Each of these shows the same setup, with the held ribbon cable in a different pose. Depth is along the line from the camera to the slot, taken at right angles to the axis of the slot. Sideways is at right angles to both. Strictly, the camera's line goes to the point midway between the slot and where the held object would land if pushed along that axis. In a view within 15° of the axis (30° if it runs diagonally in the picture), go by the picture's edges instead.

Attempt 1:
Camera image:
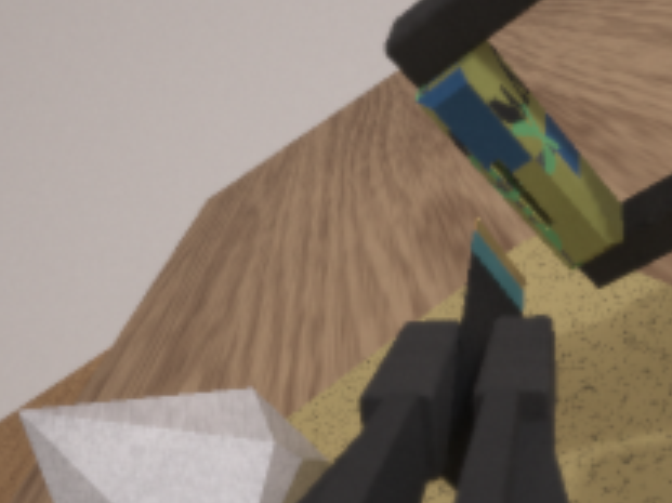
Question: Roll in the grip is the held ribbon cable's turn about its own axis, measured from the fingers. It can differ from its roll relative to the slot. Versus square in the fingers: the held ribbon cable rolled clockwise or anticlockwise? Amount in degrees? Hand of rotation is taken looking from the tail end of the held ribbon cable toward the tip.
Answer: anticlockwise, 27 degrees
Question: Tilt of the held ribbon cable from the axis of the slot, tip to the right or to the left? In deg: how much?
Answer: right, 1 degree
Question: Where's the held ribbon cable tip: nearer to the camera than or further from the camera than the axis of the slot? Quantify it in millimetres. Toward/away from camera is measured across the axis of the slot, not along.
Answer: further, 7 mm
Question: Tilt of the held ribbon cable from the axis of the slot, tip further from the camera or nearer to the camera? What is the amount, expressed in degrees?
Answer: nearer, 2 degrees
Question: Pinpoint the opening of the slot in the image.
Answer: (524, 195)
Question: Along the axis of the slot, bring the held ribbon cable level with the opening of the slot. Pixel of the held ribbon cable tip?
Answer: (503, 222)

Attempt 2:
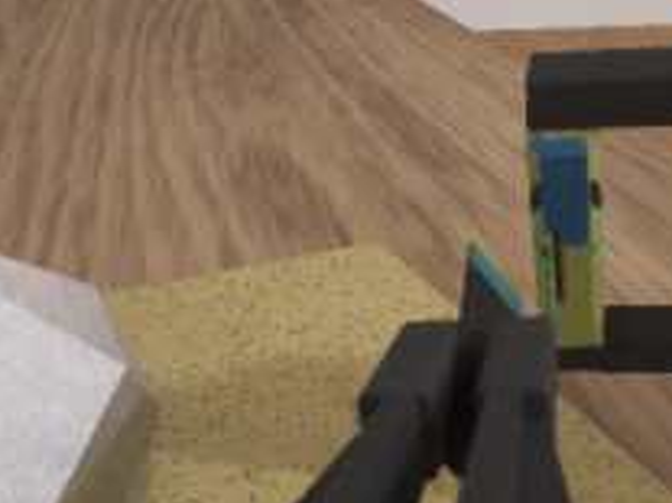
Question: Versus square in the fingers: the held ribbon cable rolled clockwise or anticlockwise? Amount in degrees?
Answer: anticlockwise, 30 degrees
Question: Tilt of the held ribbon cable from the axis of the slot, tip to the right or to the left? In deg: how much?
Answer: 0 degrees
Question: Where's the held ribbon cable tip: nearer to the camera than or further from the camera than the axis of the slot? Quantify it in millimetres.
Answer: nearer, 2 mm
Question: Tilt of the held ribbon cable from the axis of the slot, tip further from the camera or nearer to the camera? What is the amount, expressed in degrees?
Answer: further, 1 degree
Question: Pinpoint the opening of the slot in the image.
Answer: (558, 269)
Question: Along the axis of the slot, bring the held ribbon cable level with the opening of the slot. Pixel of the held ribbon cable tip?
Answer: (498, 258)

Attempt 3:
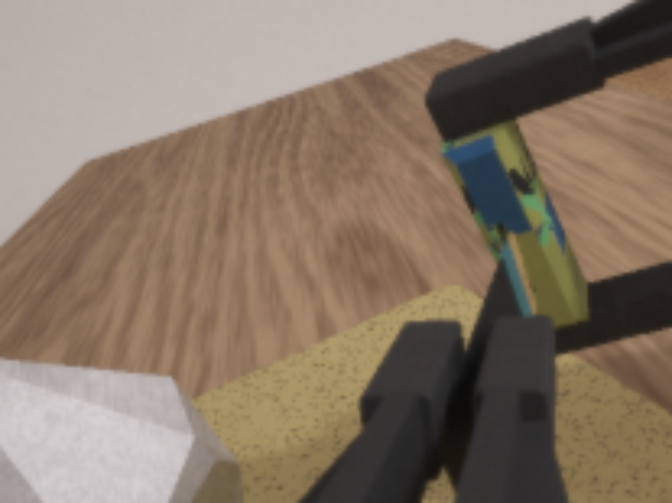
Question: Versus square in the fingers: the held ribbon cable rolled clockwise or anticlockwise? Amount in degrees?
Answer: anticlockwise, 12 degrees
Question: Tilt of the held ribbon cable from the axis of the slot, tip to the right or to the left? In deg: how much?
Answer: right, 8 degrees
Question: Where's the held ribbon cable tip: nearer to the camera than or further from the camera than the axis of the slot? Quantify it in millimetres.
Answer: nearer, 6 mm
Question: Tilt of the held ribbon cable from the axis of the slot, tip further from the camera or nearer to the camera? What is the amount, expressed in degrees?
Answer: further, 2 degrees
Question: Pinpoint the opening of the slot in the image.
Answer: (514, 259)
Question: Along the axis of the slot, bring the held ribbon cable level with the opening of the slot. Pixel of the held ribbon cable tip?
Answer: (525, 236)

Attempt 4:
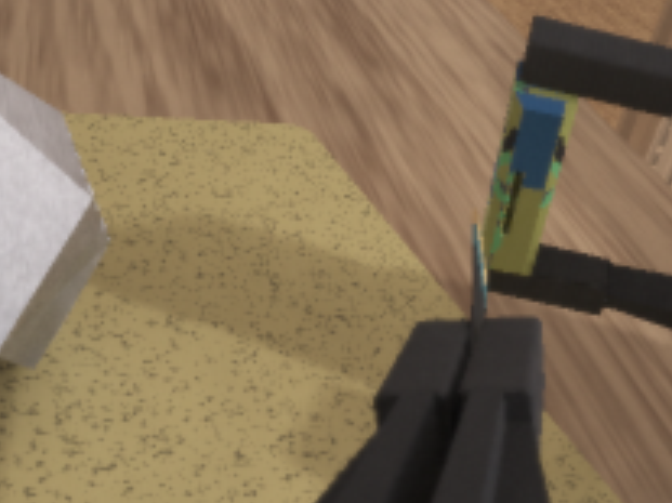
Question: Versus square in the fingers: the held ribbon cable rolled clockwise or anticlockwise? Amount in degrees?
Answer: 0 degrees
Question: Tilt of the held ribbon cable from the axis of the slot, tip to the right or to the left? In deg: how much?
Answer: left, 4 degrees
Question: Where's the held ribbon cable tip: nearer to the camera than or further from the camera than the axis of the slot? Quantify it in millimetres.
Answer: nearer, 14 mm
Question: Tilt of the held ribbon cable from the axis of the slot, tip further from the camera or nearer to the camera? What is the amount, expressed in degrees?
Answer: nearer, 2 degrees
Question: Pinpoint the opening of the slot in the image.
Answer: (511, 204)
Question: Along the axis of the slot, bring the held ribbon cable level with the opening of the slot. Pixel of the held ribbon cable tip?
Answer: (491, 150)

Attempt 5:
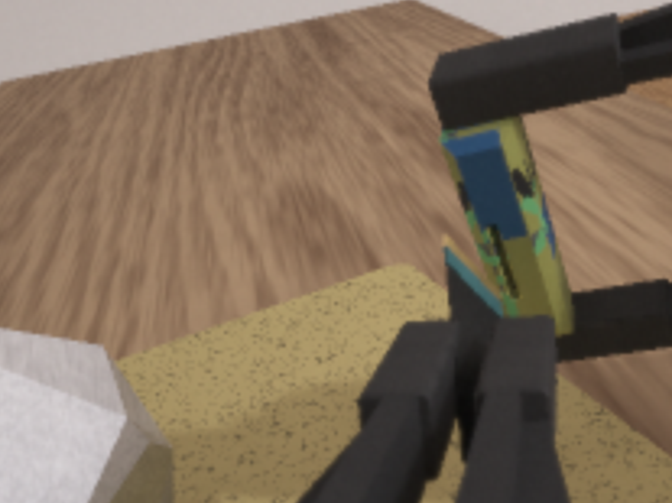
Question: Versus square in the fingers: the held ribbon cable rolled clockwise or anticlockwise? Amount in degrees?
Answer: anticlockwise, 32 degrees
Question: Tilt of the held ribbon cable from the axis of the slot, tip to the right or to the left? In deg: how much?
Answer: left, 8 degrees
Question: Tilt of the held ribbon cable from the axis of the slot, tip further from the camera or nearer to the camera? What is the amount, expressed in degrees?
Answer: further, 3 degrees
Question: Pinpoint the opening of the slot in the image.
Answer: (504, 264)
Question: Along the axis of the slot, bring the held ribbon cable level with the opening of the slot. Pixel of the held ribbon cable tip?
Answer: (472, 262)

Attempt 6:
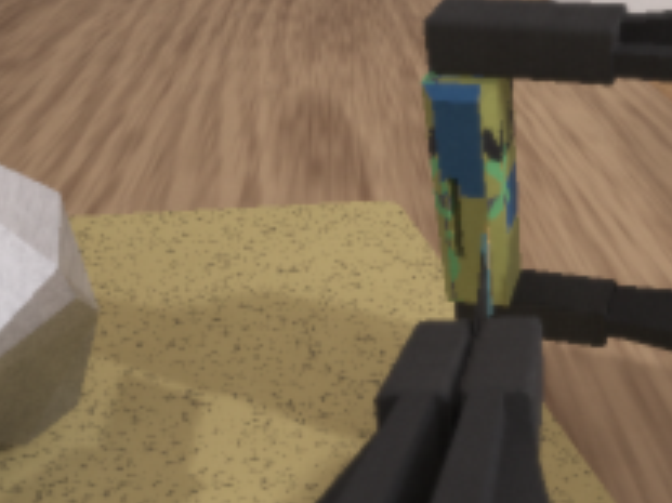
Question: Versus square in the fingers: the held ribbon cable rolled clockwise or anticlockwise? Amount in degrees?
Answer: clockwise, 3 degrees
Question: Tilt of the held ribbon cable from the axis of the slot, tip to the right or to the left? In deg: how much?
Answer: left, 9 degrees
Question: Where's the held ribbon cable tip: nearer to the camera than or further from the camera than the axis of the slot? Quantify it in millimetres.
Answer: further, 2 mm
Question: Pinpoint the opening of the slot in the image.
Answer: (456, 220)
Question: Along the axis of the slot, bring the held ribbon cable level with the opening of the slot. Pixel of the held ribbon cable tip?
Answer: (493, 247)

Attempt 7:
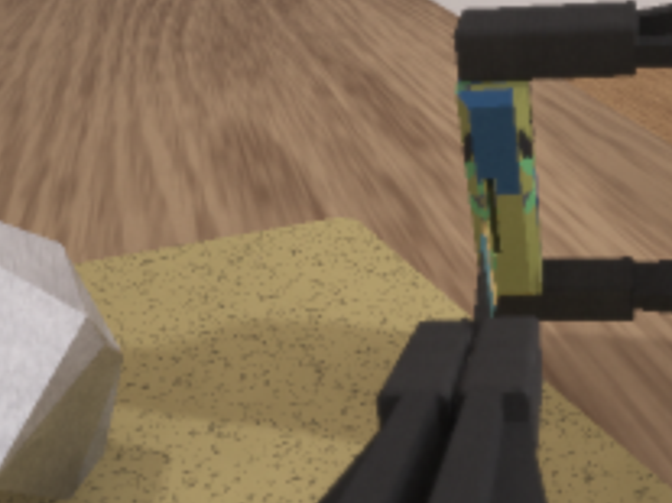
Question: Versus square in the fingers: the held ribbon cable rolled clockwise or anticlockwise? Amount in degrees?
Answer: 0 degrees
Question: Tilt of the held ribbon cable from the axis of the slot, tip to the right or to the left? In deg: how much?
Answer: 0 degrees
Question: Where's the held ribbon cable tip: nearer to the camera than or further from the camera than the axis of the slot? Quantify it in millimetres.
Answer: 0 mm
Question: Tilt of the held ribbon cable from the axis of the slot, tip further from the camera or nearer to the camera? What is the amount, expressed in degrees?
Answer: 0 degrees
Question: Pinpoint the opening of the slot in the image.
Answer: (493, 218)
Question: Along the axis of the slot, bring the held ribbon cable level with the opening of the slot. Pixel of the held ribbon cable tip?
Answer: (493, 218)

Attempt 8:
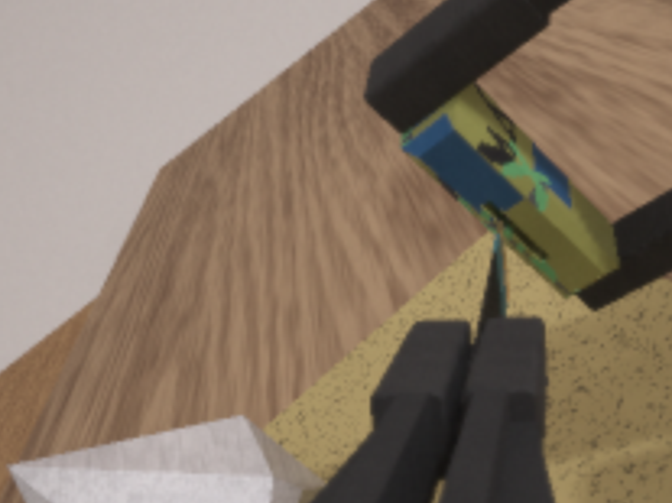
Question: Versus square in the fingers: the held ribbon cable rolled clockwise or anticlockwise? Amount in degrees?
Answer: 0 degrees
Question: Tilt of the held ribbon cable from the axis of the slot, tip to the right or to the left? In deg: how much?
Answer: right, 7 degrees
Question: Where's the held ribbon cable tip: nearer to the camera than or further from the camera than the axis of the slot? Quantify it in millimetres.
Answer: further, 5 mm
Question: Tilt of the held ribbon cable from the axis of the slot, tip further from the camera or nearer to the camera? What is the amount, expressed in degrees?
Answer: further, 6 degrees
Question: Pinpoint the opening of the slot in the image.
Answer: (517, 232)
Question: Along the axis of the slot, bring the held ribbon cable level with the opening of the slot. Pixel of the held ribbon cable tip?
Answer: (504, 254)
